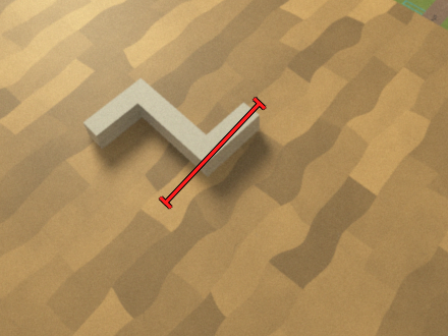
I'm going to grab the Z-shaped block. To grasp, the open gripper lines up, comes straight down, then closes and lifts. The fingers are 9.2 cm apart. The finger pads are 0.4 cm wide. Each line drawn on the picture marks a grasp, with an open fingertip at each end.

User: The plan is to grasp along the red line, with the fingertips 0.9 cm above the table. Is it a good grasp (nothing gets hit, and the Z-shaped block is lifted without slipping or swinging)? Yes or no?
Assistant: Yes
